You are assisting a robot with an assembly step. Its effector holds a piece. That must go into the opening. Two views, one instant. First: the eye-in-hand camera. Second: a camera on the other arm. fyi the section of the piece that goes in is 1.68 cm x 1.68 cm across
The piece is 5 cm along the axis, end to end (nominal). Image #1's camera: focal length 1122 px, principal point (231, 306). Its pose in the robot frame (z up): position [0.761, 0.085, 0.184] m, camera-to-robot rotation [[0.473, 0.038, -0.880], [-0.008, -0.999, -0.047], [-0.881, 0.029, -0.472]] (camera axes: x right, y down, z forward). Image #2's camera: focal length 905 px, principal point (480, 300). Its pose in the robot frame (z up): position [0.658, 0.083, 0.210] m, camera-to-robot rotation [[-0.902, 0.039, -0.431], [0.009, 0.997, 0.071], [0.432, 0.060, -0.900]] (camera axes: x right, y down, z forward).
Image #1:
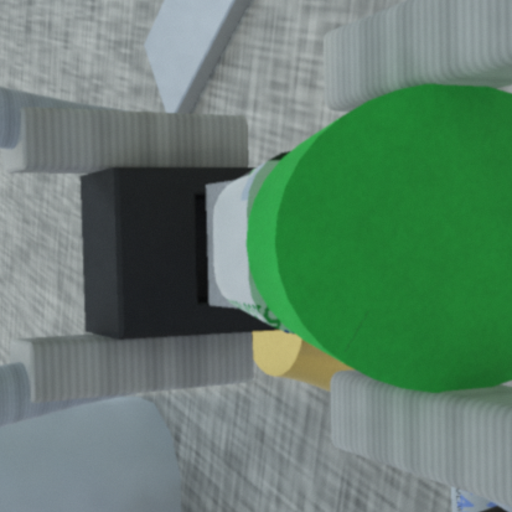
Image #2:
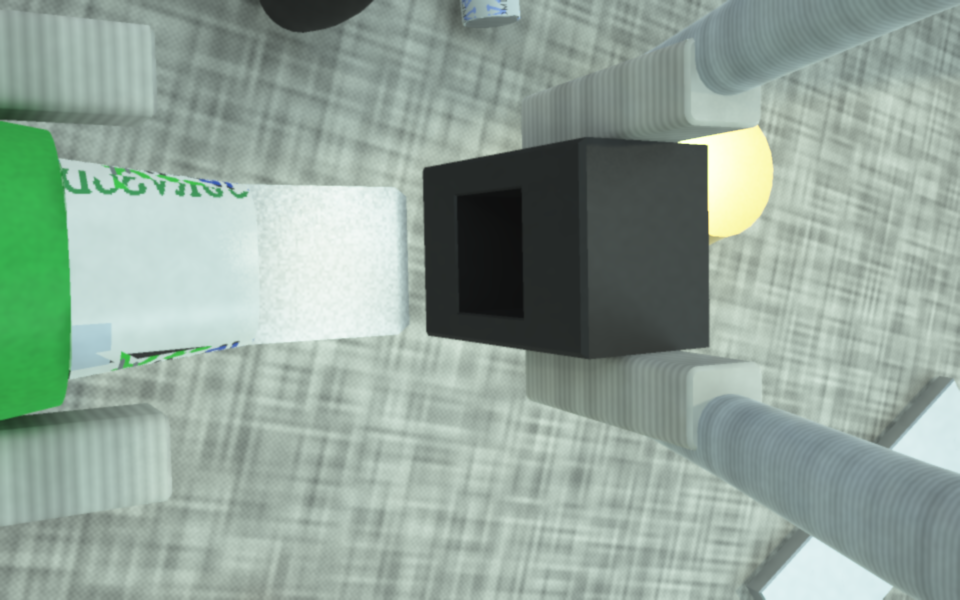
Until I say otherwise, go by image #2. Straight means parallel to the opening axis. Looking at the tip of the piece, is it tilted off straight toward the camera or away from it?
Toward
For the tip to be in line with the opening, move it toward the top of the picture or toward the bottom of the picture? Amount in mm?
Up, 0.6 mm
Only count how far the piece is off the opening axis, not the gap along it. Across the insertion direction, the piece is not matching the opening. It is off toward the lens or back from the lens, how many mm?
Toward the lens, 6.9 mm.
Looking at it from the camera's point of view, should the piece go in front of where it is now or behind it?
behind
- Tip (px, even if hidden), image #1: (256, 243)
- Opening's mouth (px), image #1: (247, 247)
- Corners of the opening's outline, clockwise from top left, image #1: (195, 194), (294, 193), (296, 298), (198, 303)
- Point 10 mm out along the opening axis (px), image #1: (272, 247)
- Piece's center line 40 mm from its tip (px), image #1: (408, 239)
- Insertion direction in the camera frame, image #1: [-0.38, -0.04, 0.92]
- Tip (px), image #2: (382, 260)
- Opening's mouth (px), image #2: (486, 253)
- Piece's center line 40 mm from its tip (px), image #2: (19, 269)
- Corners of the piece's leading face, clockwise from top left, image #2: (357, 203), (406, 196), (409, 324), (360, 317)
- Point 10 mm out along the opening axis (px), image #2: (424, 255)
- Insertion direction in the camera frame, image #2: [0.85, -0.04, 0.52]
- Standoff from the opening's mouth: 19.6 mm
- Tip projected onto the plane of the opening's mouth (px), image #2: (514, 257)
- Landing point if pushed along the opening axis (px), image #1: (207, 245)
